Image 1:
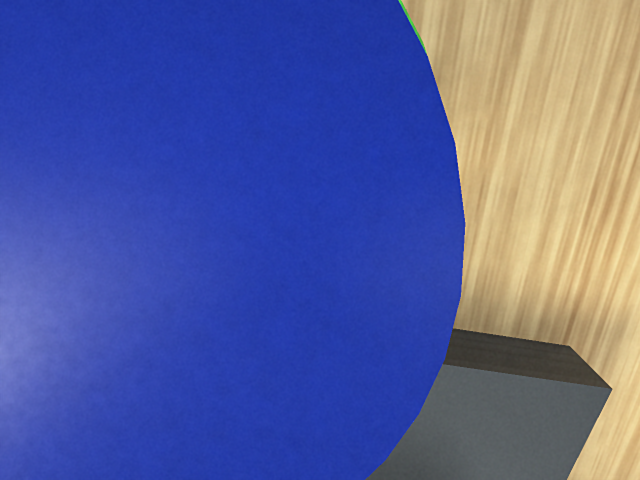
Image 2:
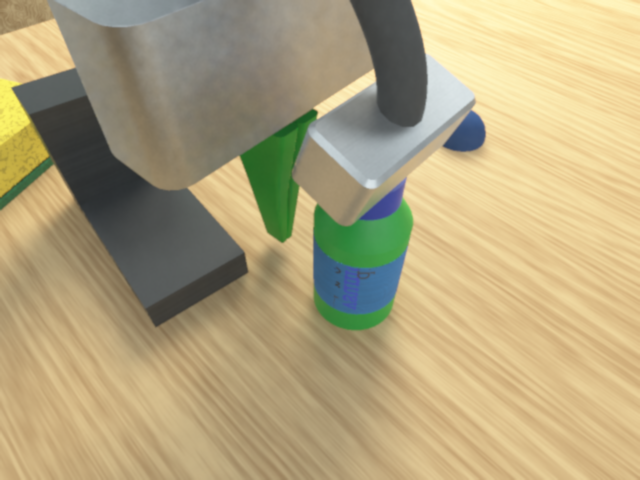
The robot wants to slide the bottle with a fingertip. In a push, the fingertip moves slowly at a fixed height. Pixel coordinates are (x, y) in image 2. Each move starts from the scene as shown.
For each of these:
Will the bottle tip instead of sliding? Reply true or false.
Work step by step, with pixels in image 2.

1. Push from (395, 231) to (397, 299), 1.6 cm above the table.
Center of mass: (359, 248)
The push is 1.6 cm up, and the edge of the base is 2.0 cm past the center of mass.
Tipping takes table friction over about 1.2, and most tables have less.
Answer: false

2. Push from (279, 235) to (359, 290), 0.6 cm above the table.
Center of mass: (359, 248)
The push is 0.6 cm up, and the edge of the base is 2.0 cm past the center of mass.
Tipping takes table friction over about 3.3, and most tables have less.
Answer: false

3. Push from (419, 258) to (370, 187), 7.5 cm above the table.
Center of mass: (359, 248)
The push is 7.5 cm up, and the edge of the base is 2.0 cm past the center of mass.
Tipping takes table friction over about 0.3, and most tables have more.
Answer: true
